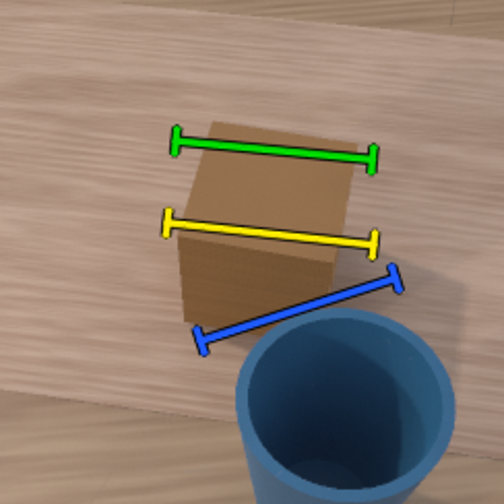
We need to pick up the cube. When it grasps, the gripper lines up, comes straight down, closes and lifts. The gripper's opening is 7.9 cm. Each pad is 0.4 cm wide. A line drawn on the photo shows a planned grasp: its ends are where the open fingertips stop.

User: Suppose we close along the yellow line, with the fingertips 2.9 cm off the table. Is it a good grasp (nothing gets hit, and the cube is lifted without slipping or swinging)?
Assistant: Yes
